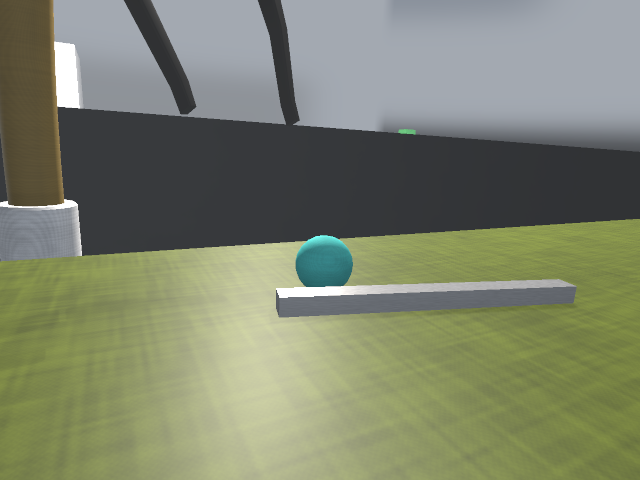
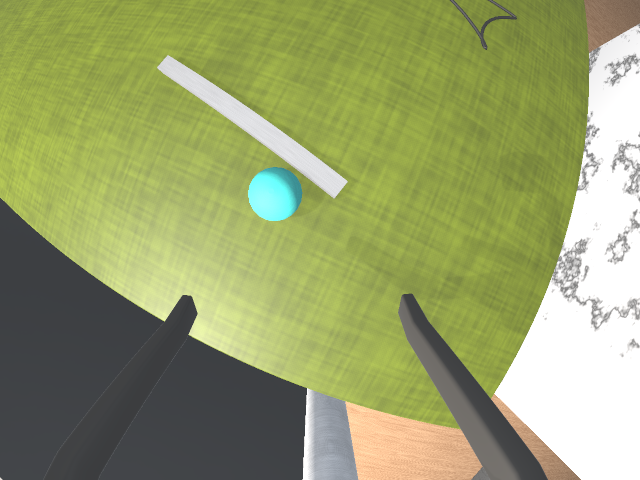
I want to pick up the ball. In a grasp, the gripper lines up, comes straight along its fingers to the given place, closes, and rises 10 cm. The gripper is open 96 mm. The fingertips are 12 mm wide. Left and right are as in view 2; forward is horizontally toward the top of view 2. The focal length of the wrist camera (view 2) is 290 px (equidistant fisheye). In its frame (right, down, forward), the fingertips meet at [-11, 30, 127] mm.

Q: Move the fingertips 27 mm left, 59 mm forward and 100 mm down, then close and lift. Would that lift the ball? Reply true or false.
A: true
